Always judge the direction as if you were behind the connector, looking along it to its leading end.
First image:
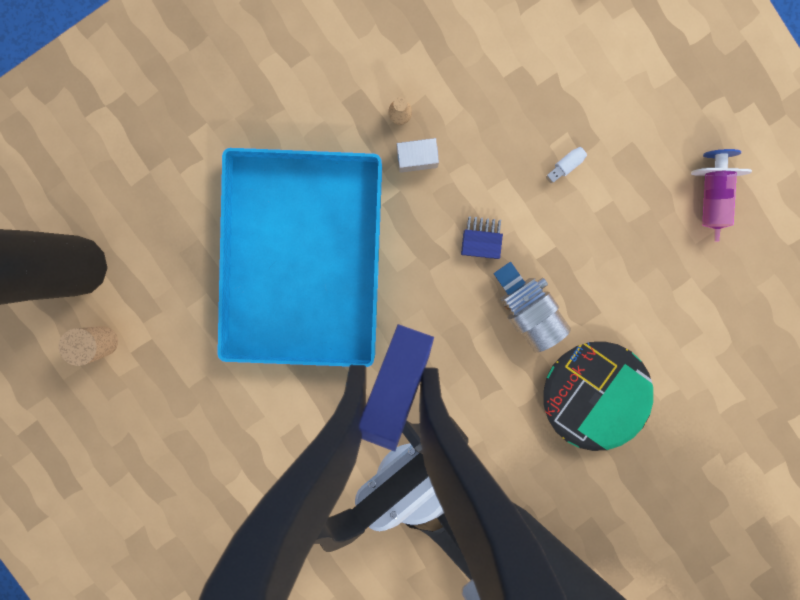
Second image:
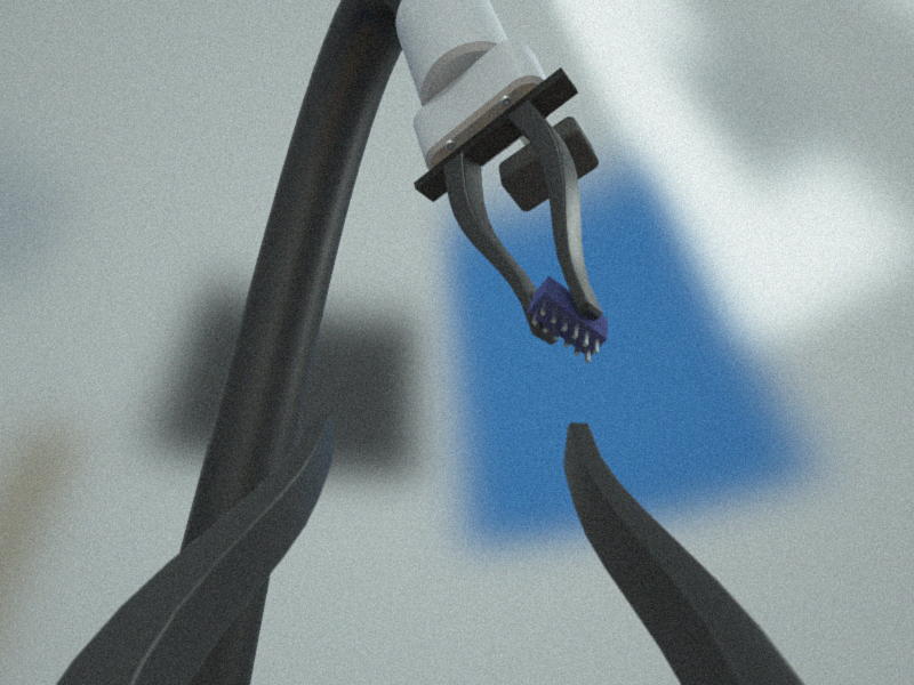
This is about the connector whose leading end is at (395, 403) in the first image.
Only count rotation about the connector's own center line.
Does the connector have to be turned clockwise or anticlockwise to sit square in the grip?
Anticlockwise
